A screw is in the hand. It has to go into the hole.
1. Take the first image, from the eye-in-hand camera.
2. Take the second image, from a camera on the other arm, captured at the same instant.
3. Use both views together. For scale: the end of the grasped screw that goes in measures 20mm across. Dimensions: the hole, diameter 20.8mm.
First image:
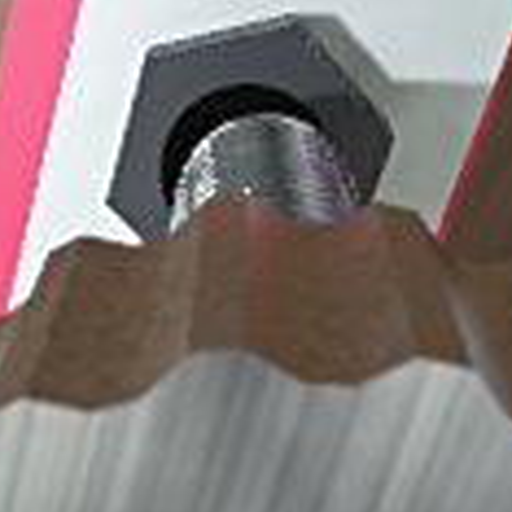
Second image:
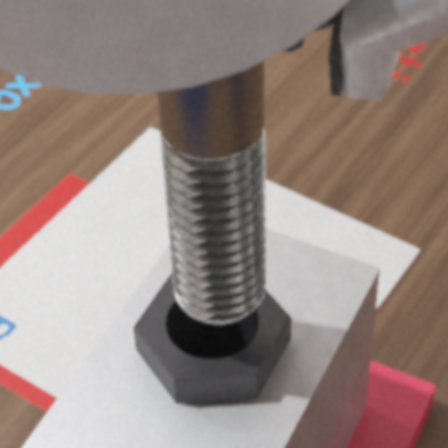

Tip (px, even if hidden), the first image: (266, 200)
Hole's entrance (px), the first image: (247, 172)
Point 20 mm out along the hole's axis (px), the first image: (246, 224)
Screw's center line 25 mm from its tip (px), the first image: (268, 278)
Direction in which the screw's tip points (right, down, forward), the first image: [0.02, -0.46, 0.89]
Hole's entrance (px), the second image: (212, 321)
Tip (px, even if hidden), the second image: (220, 289)
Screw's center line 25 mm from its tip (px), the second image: (216, 208)
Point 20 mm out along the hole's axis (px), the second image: (208, 261)
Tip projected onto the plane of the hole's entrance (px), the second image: (221, 322)
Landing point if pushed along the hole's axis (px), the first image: (265, 173)

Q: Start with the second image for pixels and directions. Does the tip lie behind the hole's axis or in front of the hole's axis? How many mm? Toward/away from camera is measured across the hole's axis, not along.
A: 0.5 mm in front

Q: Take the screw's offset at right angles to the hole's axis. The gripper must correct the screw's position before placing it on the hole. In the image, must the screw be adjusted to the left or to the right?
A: To the left

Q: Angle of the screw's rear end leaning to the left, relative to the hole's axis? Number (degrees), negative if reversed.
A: 0
